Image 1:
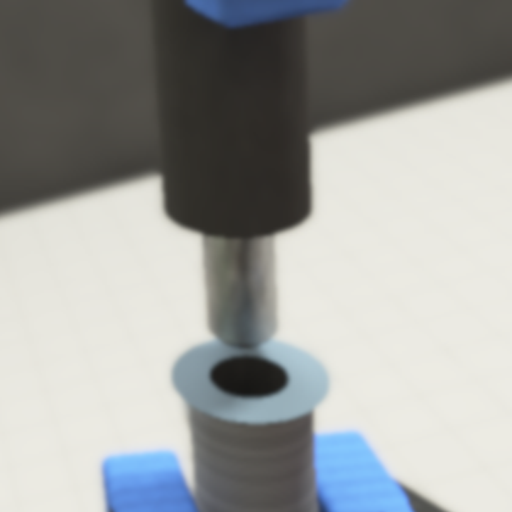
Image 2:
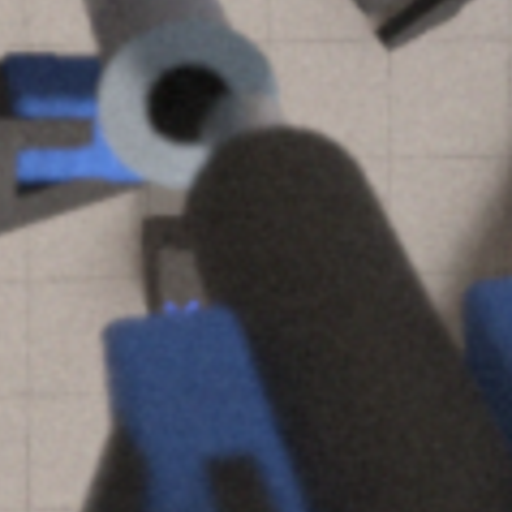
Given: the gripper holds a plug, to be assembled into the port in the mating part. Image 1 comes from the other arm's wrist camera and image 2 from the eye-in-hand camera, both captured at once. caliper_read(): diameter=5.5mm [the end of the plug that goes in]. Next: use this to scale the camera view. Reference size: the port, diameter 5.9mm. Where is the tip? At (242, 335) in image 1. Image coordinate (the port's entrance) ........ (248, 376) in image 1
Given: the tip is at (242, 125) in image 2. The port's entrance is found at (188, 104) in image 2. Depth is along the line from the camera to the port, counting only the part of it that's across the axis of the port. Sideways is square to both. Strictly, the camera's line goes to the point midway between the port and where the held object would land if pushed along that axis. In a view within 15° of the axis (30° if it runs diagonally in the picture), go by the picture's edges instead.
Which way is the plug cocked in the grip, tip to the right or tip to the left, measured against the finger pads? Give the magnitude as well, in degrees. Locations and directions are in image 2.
Right, 1 degree

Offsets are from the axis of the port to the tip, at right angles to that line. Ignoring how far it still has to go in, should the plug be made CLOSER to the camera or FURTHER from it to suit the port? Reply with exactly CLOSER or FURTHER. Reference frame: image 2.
CLOSER
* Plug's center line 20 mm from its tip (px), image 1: (231, 94)
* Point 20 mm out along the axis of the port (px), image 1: (236, 129)
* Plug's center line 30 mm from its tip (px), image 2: (359, 407)
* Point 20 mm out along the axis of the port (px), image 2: (251, 268)
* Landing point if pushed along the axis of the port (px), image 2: (236, 114)
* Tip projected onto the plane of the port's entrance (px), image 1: (243, 354)
